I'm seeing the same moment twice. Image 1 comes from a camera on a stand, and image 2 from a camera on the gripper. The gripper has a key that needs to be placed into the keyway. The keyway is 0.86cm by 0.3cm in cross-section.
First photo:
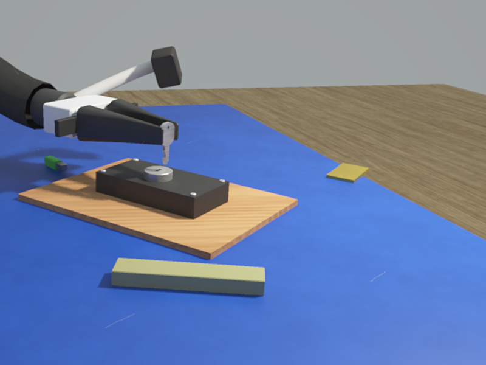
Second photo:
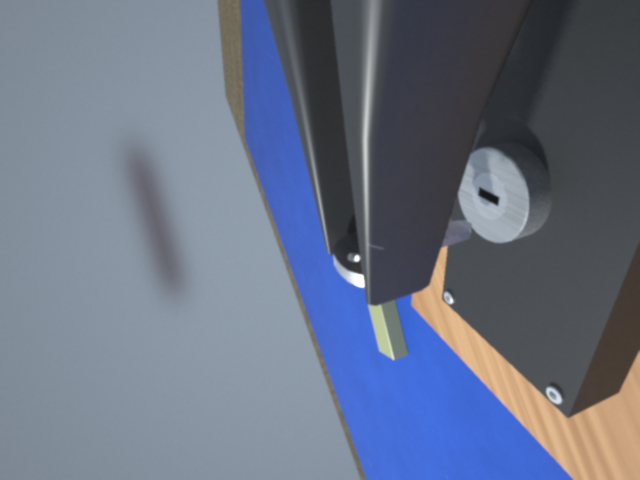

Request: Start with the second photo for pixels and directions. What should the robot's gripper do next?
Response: Move the key 7 mm toward the top of the picture and 3 mm to the near side. Then guide it straight in.
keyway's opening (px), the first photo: (158, 170)
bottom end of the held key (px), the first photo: (165, 164)
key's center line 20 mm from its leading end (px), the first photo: (166, 145)
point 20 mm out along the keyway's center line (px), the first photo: (158, 151)
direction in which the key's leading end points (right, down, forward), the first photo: [-0.08, 0.95, 0.31]
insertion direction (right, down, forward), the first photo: [-0.06, 0.95, 0.31]
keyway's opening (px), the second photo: (488, 196)
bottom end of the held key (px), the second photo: (468, 225)
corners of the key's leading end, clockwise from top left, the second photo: (466, 220), (472, 223), (471, 231), (465, 227)
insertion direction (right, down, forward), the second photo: [0.93, -0.25, 0.28]
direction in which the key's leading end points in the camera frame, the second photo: [0.92, -0.27, 0.28]
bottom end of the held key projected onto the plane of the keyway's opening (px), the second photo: (488, 219)
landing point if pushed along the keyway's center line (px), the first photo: (164, 171)

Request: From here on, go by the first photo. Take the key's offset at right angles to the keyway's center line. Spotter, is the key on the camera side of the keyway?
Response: Yes
